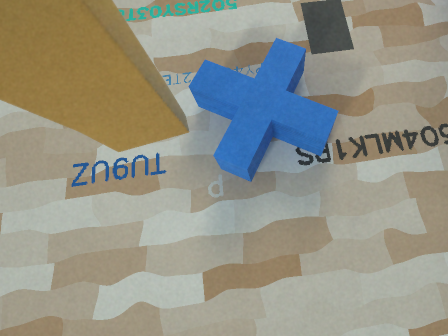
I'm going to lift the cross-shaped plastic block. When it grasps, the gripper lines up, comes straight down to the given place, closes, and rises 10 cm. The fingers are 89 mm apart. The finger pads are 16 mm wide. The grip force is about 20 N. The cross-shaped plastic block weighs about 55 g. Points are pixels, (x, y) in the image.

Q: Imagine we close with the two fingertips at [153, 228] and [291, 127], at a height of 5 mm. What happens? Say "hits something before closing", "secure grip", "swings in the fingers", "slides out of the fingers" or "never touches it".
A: hits something before closing
